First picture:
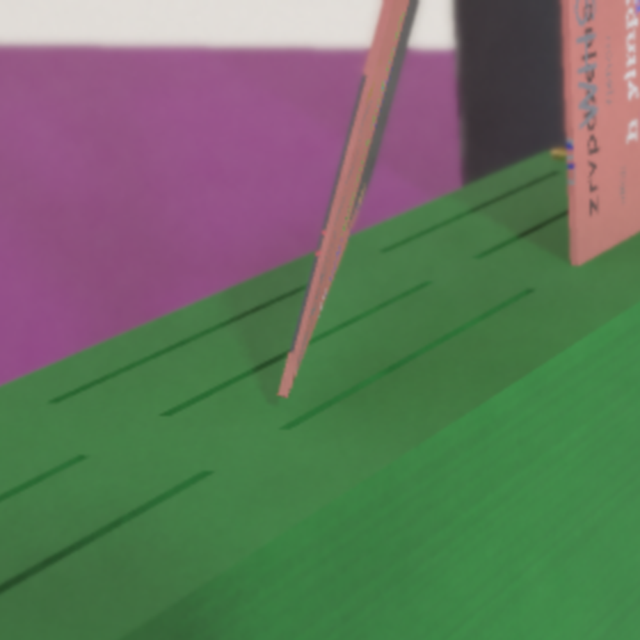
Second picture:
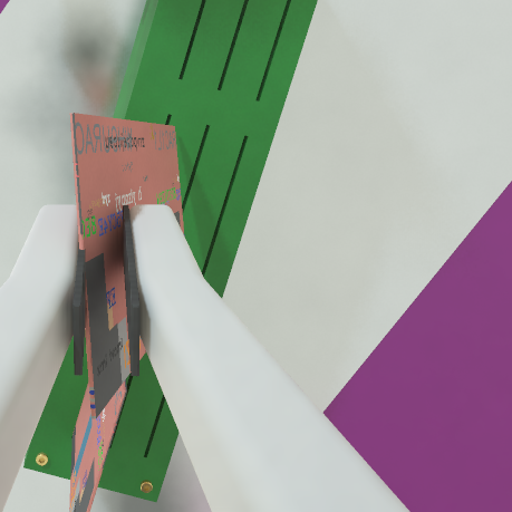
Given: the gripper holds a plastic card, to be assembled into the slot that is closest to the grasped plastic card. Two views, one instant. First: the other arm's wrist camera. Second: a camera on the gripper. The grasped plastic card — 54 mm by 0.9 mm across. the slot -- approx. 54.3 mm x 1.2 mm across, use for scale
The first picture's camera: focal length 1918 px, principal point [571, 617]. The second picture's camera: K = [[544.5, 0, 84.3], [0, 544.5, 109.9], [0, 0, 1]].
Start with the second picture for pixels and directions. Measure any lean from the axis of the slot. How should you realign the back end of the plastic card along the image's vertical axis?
Tilt it down
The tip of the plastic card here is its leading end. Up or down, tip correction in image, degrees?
Up 9°
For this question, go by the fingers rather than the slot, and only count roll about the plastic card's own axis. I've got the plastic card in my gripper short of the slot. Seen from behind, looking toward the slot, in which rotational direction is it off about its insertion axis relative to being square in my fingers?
Counter-clockwise
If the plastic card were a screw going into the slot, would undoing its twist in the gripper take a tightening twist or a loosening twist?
It would take a tightening twist of 4 degrees.
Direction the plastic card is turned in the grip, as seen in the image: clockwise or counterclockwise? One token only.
counterclockwise
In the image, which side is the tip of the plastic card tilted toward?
Right
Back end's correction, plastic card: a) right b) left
a
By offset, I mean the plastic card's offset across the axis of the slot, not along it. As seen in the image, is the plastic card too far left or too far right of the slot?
Too far left
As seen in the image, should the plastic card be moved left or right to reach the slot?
Right
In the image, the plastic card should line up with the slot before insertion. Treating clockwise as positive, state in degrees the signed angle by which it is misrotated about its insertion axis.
-22°
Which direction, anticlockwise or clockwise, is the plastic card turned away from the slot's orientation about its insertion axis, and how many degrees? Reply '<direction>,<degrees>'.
anticlockwise,22
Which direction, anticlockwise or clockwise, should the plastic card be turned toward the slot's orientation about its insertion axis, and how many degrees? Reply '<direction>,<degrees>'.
clockwise,22
